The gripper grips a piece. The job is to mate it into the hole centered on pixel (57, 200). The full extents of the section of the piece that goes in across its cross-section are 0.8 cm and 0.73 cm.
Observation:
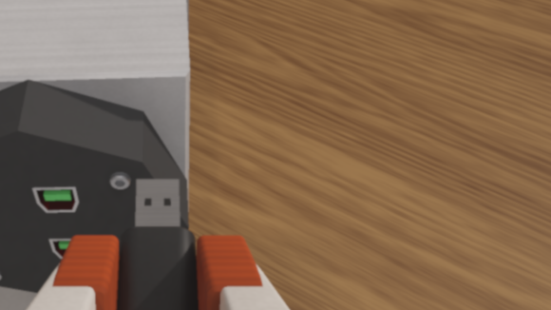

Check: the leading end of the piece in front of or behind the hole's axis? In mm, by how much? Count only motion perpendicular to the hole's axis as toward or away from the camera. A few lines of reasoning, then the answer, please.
Tip at (157, 190), hole at (57, 200)
Gap along the axis ≈ 16.4 mm
Pushed straight in, it lands at (157, 131)
Its miss has a component of 76.7 px toward the viewer
Scale that way ≈ 2.93 px/mm
Offset = 76.7 / 2.93 = 26.2 mm
So: In front, 26.2 mm
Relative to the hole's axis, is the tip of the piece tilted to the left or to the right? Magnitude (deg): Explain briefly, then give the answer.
Tip at (157, 190)
20 mm back along its center line: (157, 279)
If it were straight, that would be at (157, 279)
The difference has a component of 0.0 px to the left
At about 5.72 px/mm, that's 0.0 / 5.72 = 0.0 mm
Its back end leans asin(0.0 / 20) = 0° that way
So: 0°
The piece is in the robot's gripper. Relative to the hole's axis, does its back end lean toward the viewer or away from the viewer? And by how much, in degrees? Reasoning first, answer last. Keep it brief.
If it were straight, the piece would be seen about 50° from end-on
It's seen about 50° from end-on
Its back end leans 50 - 50 = 0°
So: 0°
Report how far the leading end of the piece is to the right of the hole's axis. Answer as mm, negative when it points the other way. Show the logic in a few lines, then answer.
Tip at (157, 190), hole at (57, 200)
Gap along the axis ≈ 16.4 mm
Pushed straight in, it lands at (157, 131)
Its miss has a component of 94.6 px to the right
Scale that way ≈ 4.41 px/mm
Offset = 94.6 / 4.41 = 21.5 mm
So: +21.5
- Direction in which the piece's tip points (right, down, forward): [0.00, -0.80, 0.60]
